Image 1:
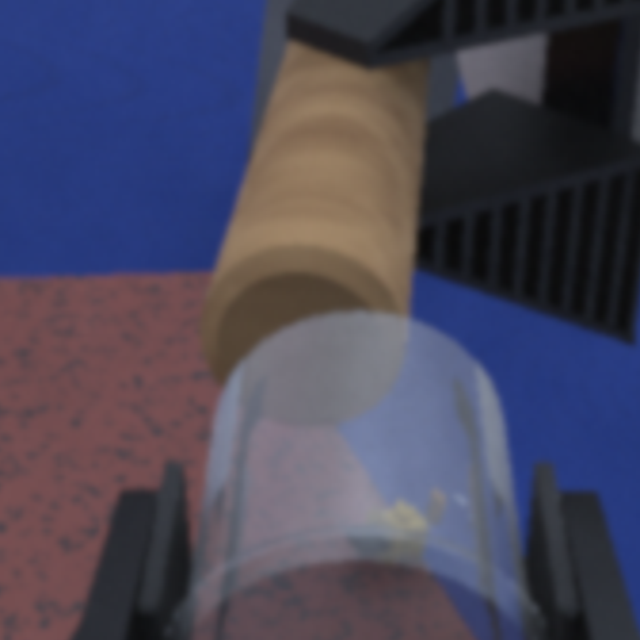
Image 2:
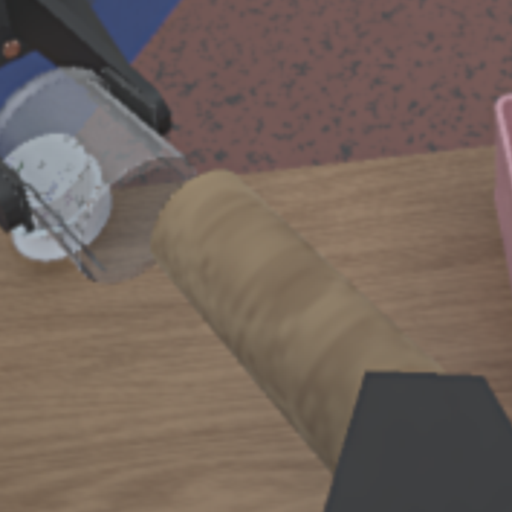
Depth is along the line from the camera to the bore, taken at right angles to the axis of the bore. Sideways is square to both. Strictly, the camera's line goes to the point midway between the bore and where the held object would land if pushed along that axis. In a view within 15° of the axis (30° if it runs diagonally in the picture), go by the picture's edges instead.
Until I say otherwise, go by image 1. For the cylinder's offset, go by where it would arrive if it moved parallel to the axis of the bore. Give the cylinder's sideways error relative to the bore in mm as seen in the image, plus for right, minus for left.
-6.2 mm
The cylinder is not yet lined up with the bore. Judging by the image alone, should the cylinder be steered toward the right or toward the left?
Toward the right
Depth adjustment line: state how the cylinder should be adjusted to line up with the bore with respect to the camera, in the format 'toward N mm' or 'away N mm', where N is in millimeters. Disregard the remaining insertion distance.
away 4.2 mm
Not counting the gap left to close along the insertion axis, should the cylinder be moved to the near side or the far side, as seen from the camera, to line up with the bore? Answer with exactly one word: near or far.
far
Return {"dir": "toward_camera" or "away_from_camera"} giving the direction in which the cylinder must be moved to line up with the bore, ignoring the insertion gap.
{"dir": "away_from_camera"}
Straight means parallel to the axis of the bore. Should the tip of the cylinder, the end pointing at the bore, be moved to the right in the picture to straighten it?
Yes
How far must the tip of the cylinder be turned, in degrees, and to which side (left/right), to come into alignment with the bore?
4 degrees, right
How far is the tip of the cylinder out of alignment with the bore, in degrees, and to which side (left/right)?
4 degrees, left
